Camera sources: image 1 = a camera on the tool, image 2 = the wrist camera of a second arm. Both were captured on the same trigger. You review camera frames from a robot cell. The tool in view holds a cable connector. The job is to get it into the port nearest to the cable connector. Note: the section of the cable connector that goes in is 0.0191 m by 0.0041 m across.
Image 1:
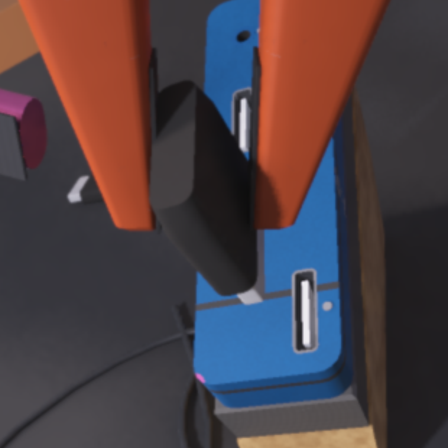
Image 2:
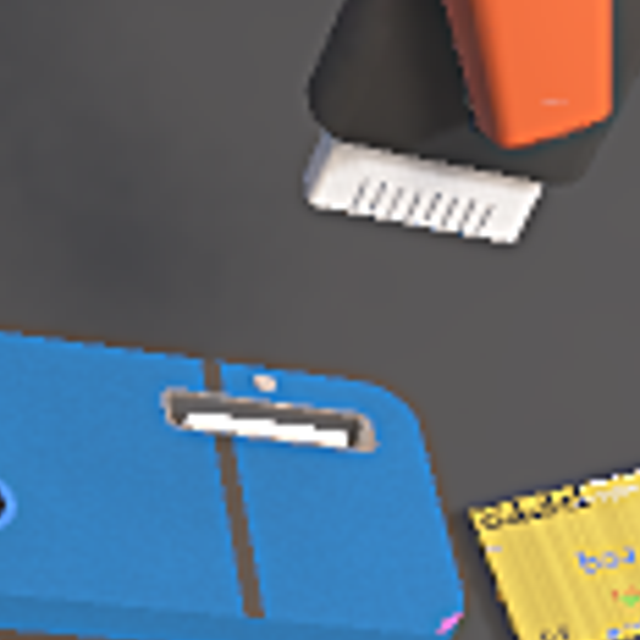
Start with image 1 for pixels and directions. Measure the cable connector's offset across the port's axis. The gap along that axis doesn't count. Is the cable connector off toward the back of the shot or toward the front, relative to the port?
Toward the front
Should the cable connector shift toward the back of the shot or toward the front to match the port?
Toward the back
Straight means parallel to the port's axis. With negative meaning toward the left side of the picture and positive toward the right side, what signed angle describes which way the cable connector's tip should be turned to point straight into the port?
-4°
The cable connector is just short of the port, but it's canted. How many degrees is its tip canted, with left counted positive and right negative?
-4°
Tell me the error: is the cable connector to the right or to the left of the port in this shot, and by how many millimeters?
To the left, 4.1 millimeters
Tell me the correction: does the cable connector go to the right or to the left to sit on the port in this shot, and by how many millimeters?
To the right, 4.1 millimeters
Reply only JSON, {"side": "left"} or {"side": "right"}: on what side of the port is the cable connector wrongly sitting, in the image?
{"side": "left"}
